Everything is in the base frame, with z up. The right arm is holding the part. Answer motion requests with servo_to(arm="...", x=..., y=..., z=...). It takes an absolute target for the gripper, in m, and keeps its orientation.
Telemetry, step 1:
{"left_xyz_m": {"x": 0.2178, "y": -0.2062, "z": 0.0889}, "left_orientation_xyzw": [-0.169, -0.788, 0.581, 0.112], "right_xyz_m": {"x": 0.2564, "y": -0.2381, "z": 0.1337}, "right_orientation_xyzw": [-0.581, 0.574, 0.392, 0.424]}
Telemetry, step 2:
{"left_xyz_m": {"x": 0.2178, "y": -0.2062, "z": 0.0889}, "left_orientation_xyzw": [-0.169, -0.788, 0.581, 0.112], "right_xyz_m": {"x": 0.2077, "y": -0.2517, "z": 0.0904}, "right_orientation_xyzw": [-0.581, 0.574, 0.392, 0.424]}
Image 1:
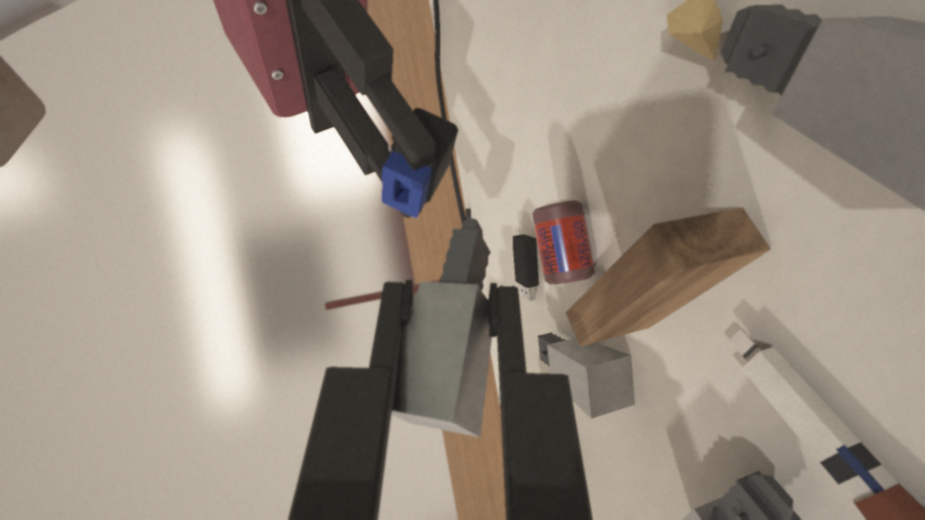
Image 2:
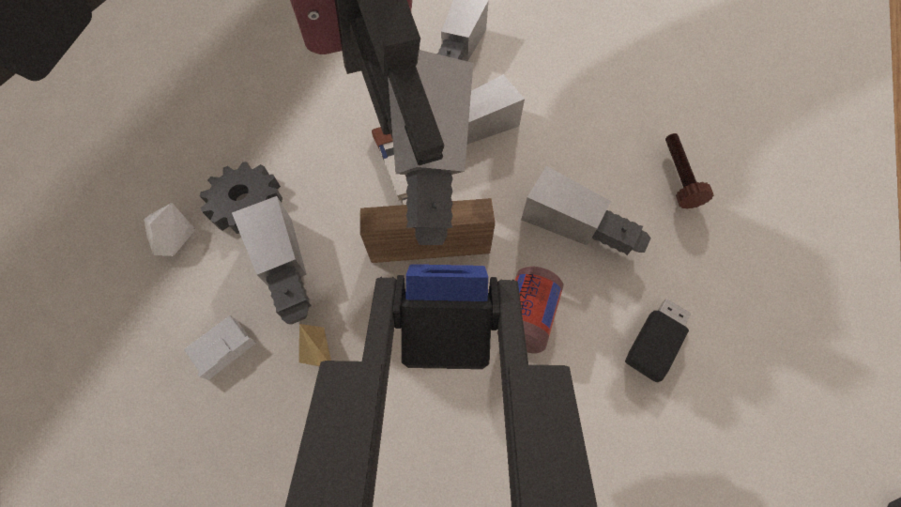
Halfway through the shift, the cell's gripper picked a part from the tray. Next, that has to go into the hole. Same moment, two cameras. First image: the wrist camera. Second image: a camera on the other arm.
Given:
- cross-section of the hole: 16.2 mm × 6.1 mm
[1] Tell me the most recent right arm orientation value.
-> [-0.581, 0.574, 0.392, 0.424]

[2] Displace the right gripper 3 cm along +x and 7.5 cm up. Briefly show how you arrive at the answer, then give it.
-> Now at {"x": 0.2077, "y": -0.2517, "z": 0.0904}
Move by {"x": 0.0300, "y": 0.0000, "z": 0.0750}
x: 0.2077 + 0.0300 = 0.2377
y: -0.2517 + 0.0000 = -0.2517
z: 0.0904 + 0.0750 = 0.1654
=> servo_to(arm="right", x=0.2377, y=-0.2517, z=0.1654)

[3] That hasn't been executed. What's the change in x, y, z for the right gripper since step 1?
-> {"x": -0.0487, "y": -0.0136, "z": -0.0433}
